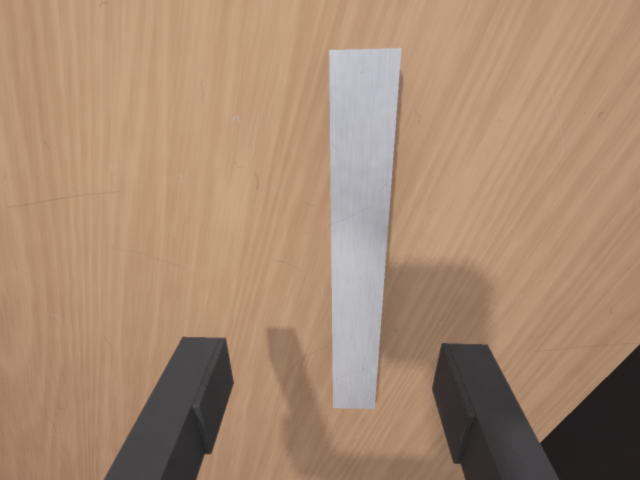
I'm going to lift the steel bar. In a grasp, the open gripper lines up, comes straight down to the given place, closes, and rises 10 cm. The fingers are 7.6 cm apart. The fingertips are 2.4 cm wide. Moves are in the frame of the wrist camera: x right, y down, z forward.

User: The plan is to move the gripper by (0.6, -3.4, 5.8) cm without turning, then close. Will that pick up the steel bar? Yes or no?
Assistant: Yes

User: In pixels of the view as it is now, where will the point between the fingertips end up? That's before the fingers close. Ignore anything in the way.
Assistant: (340, 262)

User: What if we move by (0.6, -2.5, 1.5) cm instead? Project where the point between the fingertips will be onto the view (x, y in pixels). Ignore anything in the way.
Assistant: (344, 289)

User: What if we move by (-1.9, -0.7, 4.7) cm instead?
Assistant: (290, 316)

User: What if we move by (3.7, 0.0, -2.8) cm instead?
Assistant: (464, 397)

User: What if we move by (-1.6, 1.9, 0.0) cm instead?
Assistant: (289, 415)

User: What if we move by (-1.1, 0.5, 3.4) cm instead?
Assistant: (306, 348)
